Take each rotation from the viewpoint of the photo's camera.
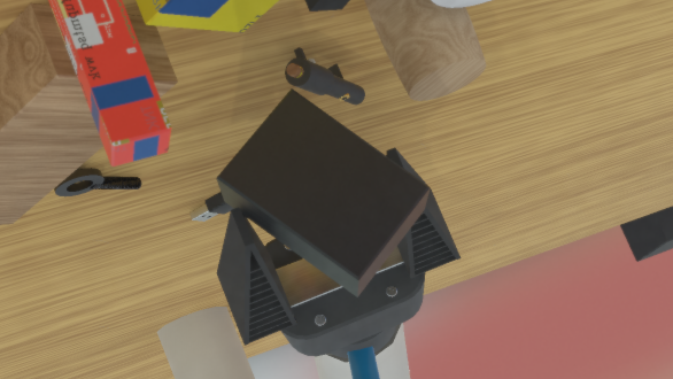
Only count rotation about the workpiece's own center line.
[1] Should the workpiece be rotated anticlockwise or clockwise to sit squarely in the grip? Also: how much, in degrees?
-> clockwise, 32°

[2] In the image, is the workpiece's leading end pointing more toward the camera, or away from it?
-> toward
